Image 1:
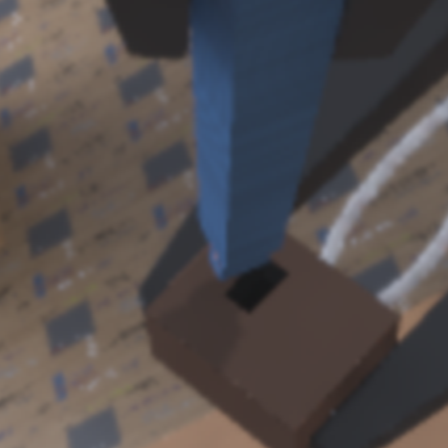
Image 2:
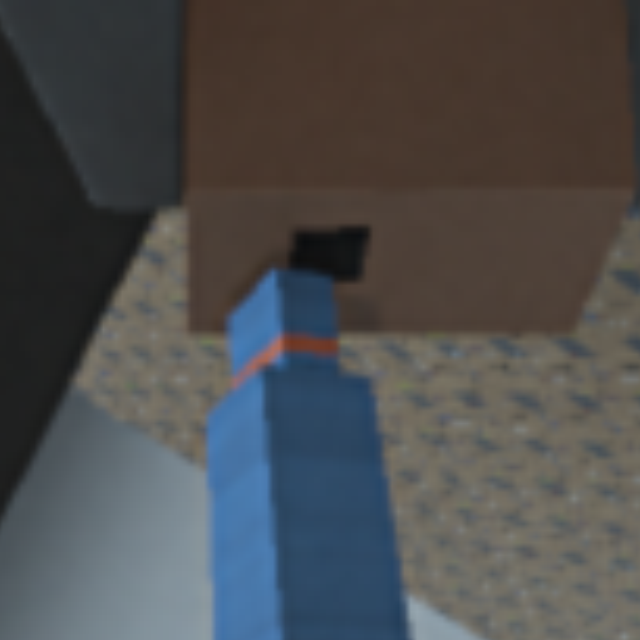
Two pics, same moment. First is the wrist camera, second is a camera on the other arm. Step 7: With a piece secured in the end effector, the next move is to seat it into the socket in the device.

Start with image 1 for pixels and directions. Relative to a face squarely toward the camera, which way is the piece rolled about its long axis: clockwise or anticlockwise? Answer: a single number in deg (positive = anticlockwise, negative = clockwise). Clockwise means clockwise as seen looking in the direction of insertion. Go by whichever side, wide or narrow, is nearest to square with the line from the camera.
31
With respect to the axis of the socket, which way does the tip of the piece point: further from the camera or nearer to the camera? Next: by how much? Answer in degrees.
1 deg further
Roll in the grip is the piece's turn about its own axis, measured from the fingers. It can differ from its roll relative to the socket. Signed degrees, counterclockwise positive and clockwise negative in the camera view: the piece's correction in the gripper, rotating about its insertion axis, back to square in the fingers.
-24°
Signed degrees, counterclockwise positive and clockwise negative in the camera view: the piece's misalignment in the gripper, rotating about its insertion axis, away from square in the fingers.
24°
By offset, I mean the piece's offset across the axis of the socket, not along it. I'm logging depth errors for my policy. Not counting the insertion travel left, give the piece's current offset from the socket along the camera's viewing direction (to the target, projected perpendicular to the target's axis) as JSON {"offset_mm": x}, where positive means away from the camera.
{"offset_mm": 2.4}
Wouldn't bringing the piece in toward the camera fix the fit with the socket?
Yes
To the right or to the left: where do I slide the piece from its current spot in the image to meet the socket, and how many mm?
To the right, 2.5 mm
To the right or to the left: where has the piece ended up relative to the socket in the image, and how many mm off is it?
To the left, 2.5 mm
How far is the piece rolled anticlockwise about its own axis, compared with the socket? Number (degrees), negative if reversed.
-23
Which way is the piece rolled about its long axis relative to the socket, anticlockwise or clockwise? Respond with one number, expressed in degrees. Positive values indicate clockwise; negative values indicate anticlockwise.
23
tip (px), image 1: [238, 260]
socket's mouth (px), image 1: [256, 283]
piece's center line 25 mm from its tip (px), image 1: [246, 174]
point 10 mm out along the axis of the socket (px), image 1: [255, 251]
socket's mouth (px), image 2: [327, 256]
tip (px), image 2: [278, 296]
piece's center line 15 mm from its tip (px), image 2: [297, 502]
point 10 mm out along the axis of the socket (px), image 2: [330, 392]
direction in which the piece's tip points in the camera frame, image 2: [-0.07, -0.96, 0.28]
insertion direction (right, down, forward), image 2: [0.00, -0.97, 0.25]
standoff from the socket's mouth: 3.0 mm
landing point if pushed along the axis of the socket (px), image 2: [277, 256]
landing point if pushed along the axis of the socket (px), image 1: [239, 270]
